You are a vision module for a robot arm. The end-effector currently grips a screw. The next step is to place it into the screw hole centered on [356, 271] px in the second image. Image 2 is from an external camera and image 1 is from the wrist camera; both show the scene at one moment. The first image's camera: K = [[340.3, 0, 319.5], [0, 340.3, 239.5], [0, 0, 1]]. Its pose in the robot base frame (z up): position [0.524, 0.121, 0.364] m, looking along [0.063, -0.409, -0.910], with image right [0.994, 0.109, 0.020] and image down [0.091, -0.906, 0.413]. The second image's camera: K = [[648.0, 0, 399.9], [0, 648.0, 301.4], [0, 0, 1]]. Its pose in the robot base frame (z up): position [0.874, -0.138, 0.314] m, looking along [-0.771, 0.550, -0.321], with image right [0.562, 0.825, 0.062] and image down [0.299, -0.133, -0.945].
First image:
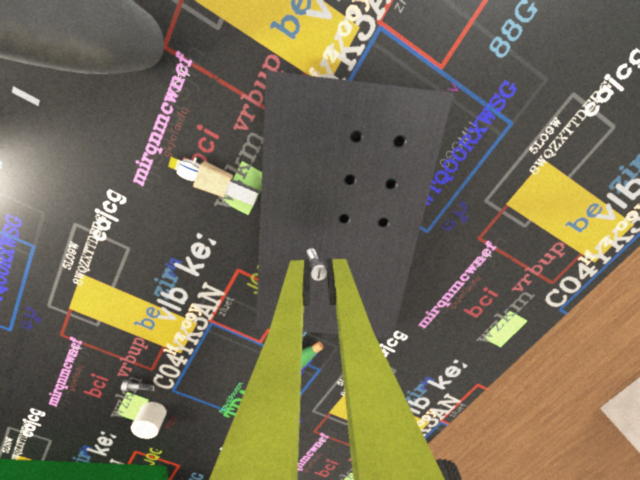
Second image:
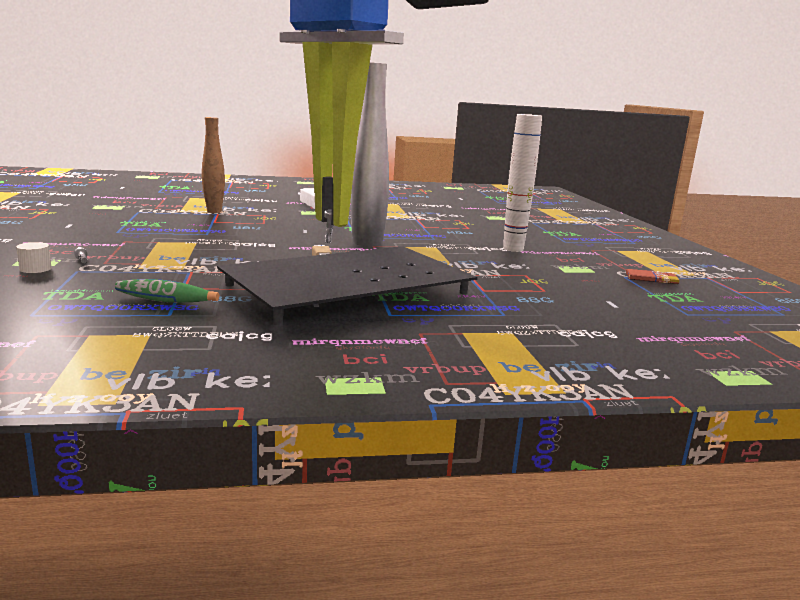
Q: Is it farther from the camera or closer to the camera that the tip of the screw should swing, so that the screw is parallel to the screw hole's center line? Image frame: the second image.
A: Closer
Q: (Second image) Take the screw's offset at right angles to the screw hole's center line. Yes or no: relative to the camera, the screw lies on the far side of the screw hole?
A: Yes
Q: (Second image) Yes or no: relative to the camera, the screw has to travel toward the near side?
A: Yes
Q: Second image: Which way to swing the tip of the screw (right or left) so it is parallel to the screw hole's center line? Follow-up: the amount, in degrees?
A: 4° right
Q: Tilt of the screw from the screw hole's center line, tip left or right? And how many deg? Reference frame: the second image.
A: 4° left
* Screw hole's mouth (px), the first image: (344, 219)
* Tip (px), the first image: (311, 251)
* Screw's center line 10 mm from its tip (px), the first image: (314, 262)
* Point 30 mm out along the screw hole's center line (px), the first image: (350, 244)
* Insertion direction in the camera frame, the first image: [-0.02, -0.41, 0.91]
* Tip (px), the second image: (328, 242)
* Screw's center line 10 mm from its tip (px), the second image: (329, 227)
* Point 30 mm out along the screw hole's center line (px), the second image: (358, 223)
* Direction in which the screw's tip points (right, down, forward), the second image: [-0.15, 0.88, 0.46]
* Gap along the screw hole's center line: 15.6 mm
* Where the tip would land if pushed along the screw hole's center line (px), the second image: (327, 266)
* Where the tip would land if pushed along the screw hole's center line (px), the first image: (311, 238)
